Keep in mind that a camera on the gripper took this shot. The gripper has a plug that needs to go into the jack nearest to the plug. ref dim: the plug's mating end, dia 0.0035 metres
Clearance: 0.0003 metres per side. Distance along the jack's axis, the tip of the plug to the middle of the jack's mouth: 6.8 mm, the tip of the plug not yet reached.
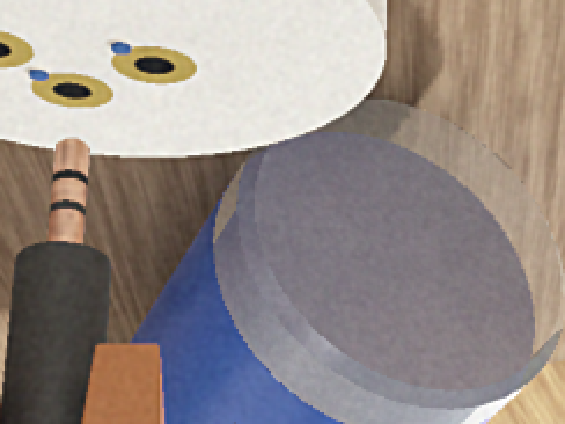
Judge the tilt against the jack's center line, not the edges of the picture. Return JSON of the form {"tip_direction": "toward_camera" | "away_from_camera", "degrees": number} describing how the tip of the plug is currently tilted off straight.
{"tip_direction": "away_from_camera", "degrees": 10}

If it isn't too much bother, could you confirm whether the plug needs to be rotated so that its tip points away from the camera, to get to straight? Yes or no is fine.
No

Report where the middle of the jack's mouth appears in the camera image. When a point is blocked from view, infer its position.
(72, 90)

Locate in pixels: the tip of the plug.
(72, 143)

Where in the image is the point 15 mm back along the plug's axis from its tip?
(62, 273)

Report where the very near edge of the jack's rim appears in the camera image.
(73, 82)

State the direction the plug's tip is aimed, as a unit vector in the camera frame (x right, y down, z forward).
[-0.02, -0.87, 0.50]

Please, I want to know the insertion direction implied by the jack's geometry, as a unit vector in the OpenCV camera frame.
[0.03, -0.94, 0.34]

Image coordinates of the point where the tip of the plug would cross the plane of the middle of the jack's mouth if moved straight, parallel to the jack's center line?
(78, 83)
